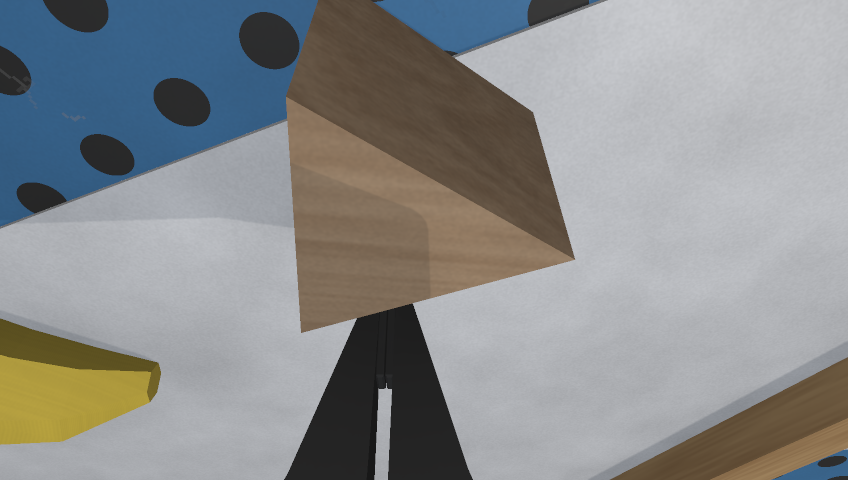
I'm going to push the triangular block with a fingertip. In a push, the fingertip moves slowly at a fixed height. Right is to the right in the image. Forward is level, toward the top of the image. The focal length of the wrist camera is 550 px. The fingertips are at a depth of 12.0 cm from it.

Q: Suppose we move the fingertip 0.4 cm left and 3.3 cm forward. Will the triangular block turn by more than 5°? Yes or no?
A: Yes

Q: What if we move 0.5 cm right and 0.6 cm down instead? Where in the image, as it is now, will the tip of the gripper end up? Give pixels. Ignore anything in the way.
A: (411, 286)

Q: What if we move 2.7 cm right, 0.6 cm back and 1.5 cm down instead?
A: (501, 274)

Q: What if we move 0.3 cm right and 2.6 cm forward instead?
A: (399, 217)

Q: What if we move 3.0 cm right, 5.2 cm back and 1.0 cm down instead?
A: (499, 391)
